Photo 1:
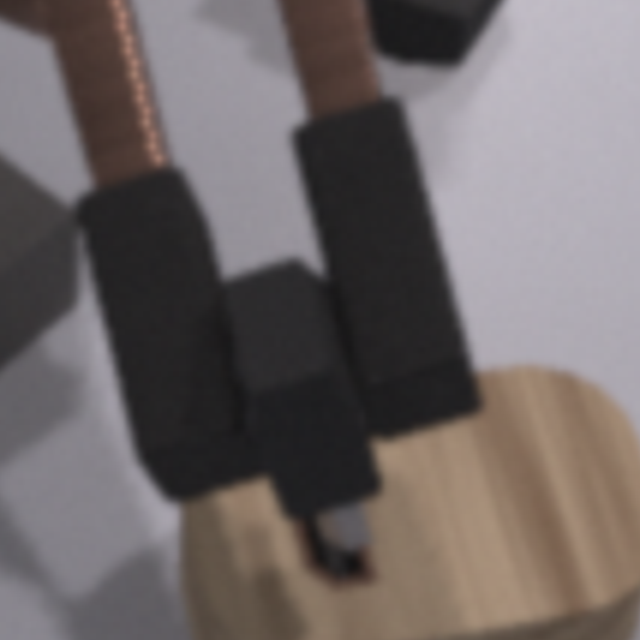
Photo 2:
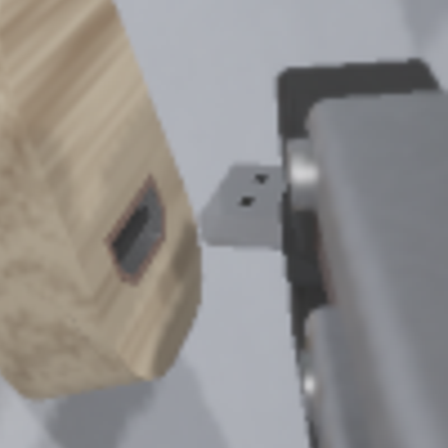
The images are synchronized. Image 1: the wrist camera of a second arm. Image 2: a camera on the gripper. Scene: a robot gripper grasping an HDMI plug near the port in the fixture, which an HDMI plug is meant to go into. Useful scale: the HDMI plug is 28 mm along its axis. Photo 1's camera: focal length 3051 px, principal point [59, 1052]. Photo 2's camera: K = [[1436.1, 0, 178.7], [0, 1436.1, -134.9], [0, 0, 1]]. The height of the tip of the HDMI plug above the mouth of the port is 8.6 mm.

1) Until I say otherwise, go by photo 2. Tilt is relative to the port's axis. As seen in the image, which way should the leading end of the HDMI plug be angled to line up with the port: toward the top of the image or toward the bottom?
bottom
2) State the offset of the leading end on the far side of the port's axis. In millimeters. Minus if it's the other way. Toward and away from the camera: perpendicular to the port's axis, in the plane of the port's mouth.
+2.4
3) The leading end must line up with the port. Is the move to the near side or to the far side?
near side
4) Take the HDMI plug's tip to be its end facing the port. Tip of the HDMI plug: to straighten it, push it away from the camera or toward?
Away
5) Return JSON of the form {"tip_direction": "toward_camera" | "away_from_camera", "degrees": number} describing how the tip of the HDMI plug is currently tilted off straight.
{"tip_direction": "toward_camera", "degrees": 6}
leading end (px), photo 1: [338, 490]
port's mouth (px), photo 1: [326, 520]
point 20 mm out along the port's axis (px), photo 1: [340, 395]
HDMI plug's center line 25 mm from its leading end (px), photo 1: [282, 343]
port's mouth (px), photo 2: [140, 233]
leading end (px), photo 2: [217, 207]
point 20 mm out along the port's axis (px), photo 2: [309, 195]
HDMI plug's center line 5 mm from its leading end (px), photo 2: [261, 209]
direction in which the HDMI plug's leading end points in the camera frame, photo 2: [-0.96, 0.02, 0.29]
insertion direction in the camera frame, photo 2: [-0.90, 0.29, 0.34]
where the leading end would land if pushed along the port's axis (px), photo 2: [147, 223]
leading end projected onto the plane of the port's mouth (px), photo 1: [331, 541]
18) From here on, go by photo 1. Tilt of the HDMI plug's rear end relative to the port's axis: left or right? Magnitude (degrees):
left, 15°
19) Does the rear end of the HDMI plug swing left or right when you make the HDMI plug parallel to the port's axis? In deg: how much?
right, 15°
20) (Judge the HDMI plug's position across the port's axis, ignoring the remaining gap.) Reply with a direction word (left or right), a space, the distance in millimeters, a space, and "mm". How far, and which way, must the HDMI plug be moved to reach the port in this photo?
left 0.8 mm
